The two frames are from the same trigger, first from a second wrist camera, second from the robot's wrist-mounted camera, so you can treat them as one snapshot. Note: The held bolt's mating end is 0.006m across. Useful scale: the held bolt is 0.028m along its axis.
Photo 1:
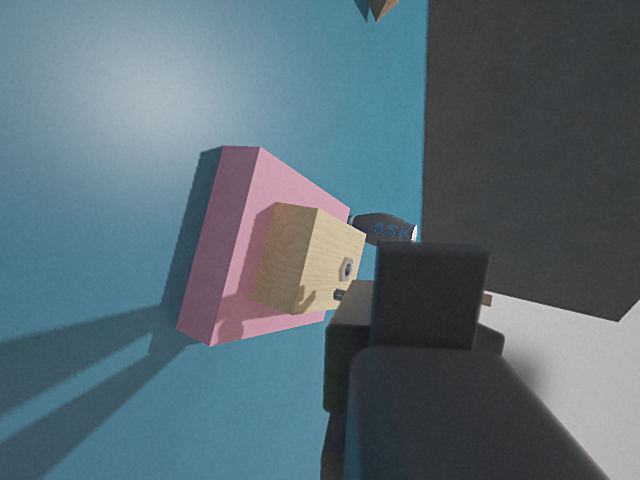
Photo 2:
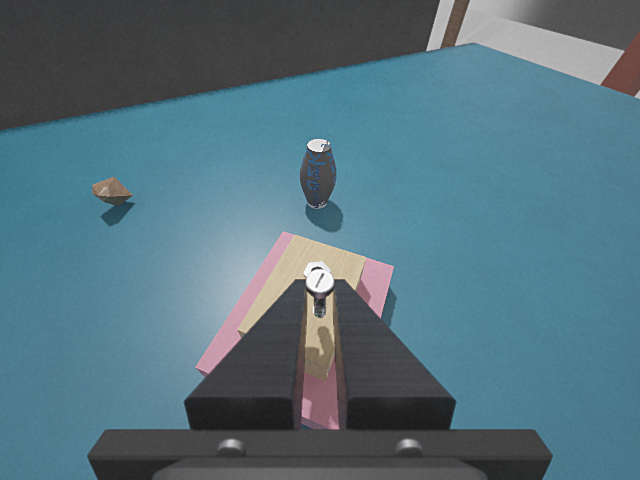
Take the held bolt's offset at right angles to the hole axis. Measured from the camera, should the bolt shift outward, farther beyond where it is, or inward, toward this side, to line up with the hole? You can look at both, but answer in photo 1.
Outward
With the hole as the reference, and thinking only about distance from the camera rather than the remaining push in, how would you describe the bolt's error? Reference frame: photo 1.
Closer to the camera than the target
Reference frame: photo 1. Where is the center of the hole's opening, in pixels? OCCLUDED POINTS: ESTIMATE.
(347, 269)
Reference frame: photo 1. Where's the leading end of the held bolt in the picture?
(335, 293)
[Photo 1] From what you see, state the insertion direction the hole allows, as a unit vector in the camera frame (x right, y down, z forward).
[-0.86, -0.19, 0.47]
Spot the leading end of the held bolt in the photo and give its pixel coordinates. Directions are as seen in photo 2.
(320, 312)
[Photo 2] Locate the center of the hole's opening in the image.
(317, 271)
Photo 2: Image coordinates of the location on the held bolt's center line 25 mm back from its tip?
(320, 284)
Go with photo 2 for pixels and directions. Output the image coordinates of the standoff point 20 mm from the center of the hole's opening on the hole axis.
(318, 249)
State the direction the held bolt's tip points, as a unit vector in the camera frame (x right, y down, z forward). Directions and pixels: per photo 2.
[0.00, 0.65, 0.76]
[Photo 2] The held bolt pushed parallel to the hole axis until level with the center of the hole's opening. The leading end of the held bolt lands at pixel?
(319, 319)
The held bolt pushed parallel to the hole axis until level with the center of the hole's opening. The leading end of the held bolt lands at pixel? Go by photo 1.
(322, 289)
